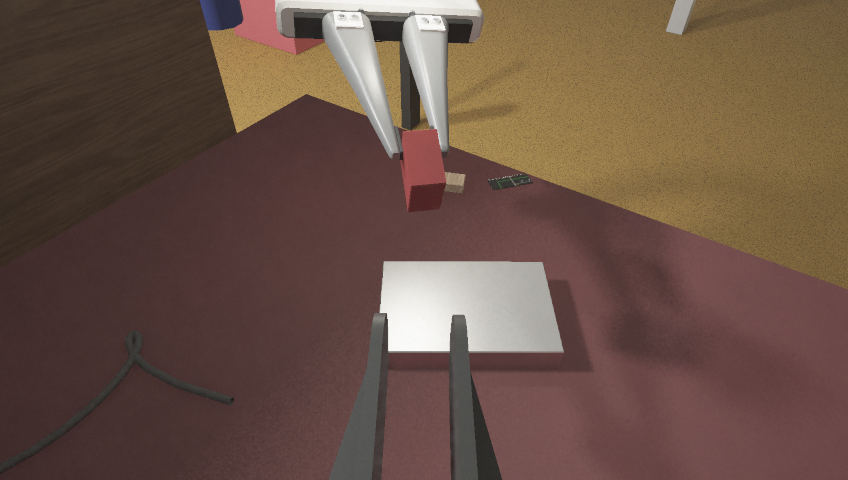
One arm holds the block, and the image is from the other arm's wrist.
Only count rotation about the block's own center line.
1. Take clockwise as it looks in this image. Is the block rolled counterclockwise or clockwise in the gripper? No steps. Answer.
counterclockwise
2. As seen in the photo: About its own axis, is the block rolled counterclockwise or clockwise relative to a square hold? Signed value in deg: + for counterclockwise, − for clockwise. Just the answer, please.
7
